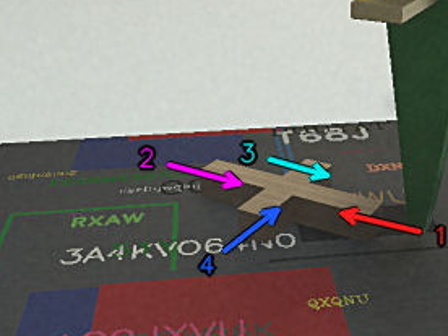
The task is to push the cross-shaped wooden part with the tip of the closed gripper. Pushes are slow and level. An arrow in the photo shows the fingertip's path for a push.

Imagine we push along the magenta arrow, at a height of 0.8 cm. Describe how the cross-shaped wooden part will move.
It slides along with almost no turn.
